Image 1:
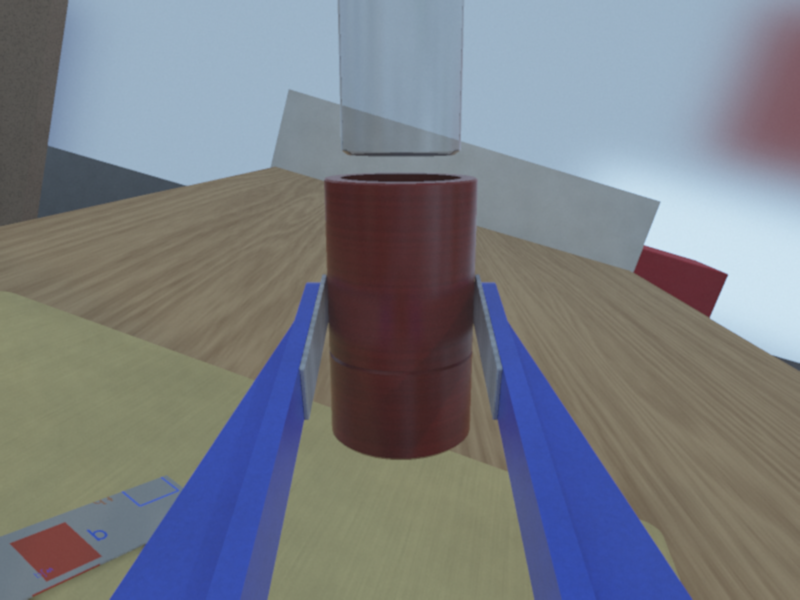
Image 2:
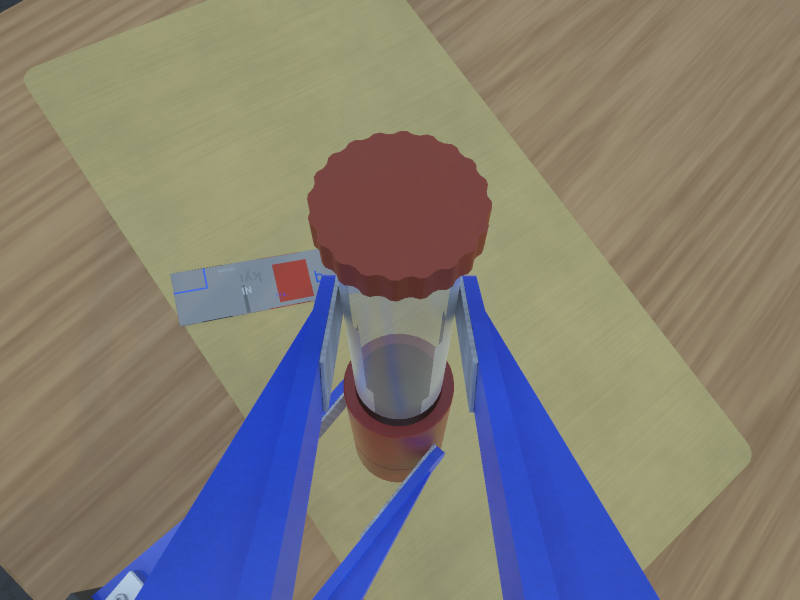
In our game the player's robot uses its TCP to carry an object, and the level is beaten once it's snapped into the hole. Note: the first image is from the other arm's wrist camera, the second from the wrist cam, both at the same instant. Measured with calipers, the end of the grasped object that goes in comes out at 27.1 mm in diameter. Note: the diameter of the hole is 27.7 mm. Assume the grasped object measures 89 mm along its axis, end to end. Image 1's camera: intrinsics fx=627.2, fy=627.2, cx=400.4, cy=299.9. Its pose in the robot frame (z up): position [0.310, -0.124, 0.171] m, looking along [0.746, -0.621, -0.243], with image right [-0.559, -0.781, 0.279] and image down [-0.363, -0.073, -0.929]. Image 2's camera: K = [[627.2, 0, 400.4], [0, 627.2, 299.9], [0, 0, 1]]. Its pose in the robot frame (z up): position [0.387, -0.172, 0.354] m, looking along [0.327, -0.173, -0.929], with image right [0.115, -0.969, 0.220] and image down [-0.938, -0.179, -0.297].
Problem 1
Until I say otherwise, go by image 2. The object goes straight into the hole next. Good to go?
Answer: Yes. It's lined up and straight, so guide it straight in.
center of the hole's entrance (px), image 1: (400, 177)
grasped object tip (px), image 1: (400, 154)
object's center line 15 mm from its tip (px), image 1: (400, 84)
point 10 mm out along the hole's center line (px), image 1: (400, 132)
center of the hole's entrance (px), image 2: (398, 383)
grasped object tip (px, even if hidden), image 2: (398, 377)
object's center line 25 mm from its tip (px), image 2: (398, 344)
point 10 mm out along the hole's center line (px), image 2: (398, 371)
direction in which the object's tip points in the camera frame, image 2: [0.00, 0.47, 0.88]
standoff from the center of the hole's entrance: 5 mm
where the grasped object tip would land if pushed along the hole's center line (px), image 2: (398, 383)
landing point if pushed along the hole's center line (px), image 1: (400, 177)
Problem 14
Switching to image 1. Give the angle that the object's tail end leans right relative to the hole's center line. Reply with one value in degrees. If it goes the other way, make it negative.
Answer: 0
